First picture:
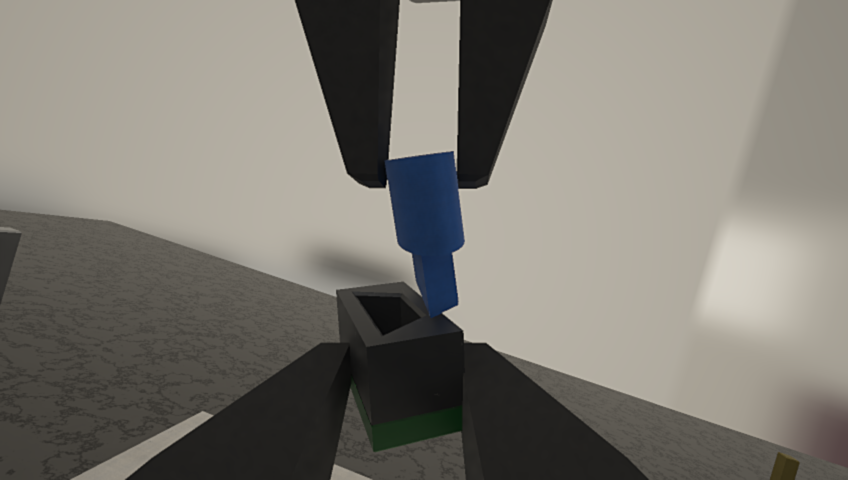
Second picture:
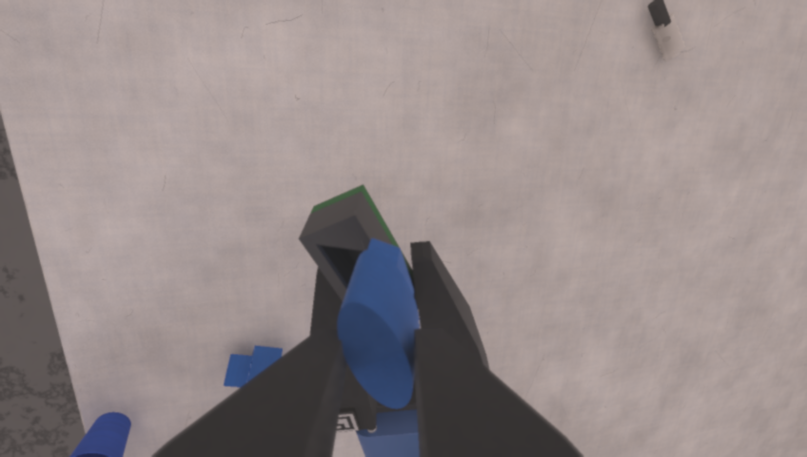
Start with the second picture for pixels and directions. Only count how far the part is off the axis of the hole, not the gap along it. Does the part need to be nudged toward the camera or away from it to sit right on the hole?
Away from it
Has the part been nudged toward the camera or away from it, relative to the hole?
Toward it
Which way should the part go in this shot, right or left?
It should go left.
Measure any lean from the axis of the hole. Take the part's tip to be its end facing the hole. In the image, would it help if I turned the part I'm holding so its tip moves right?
No
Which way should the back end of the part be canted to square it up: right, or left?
It should be canted right.
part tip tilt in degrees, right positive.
5
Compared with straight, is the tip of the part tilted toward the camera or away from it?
The tip is tilted 4° toward the camera.
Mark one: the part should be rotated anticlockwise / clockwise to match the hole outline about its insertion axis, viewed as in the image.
anticlockwise
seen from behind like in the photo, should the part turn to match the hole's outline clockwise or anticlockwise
anticlockwise
